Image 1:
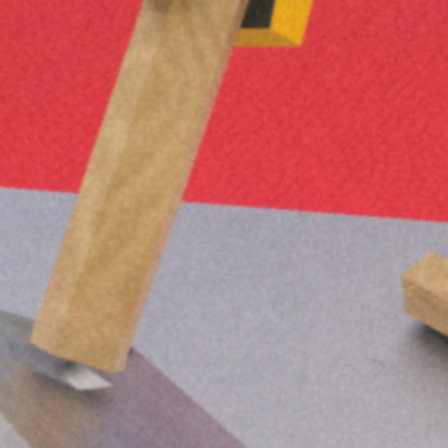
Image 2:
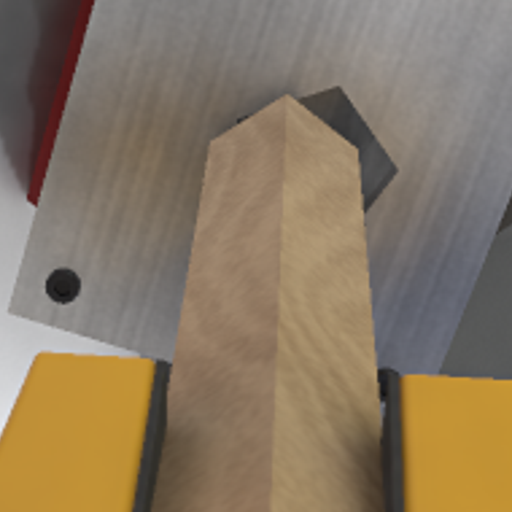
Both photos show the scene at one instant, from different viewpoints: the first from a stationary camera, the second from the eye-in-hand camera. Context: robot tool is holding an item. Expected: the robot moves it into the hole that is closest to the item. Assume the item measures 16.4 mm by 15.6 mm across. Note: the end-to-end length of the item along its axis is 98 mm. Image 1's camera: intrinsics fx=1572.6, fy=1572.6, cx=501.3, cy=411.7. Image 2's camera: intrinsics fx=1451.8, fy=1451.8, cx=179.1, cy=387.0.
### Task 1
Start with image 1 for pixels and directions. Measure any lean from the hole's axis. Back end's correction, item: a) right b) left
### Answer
a
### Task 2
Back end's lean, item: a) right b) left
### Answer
b
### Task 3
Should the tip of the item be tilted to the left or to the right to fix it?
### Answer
The tip should be tilted to the left.
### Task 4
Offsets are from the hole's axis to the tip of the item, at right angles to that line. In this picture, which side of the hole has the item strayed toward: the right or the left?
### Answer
It has strayed toward the right.
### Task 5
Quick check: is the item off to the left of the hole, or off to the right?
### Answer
It's off to the right.
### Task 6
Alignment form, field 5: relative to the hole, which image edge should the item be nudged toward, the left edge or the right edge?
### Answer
Left edge
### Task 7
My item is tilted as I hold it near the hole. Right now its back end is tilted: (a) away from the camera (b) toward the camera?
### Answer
a
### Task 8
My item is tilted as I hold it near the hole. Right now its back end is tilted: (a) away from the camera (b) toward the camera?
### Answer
a
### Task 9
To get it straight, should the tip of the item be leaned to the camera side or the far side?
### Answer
Lean it 7° to the far side.
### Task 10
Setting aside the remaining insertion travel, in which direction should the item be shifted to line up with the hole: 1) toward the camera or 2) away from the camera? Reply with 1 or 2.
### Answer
1
